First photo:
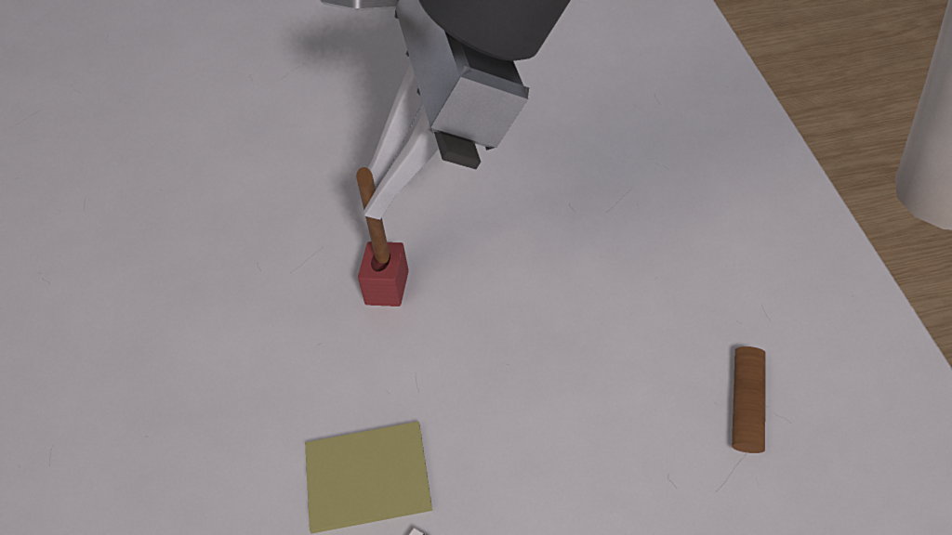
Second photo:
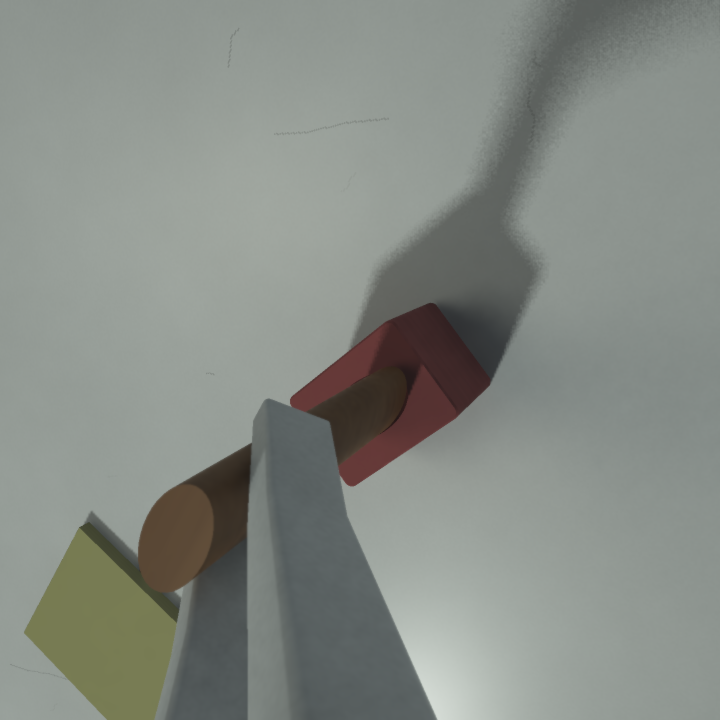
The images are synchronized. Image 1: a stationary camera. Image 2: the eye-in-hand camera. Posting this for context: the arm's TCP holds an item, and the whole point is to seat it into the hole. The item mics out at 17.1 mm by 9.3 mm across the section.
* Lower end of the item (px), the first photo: (381, 253)
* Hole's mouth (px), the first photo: (380, 259)
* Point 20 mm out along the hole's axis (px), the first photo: (375, 237)
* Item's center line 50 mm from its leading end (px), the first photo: (368, 195)
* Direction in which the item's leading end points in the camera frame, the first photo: [0.08, 0.67, 0.74]
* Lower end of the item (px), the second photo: (378, 402)
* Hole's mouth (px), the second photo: (369, 407)
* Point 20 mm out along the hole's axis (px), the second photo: (324, 436)
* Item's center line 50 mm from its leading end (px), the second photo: (239, 496)
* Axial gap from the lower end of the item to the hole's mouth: 2.0 mm
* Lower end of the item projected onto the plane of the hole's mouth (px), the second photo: (382, 399)
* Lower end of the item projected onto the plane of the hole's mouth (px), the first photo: (382, 255)

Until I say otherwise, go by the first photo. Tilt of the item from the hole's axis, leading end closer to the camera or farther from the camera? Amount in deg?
0°

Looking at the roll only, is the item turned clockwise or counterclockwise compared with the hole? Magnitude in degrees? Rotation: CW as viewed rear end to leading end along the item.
Counterclockwise, 19°

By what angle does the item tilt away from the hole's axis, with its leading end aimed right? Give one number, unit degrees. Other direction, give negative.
0

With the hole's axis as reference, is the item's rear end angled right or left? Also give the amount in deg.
0°

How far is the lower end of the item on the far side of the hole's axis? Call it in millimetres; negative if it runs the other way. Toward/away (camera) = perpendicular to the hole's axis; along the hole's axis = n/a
+3.2
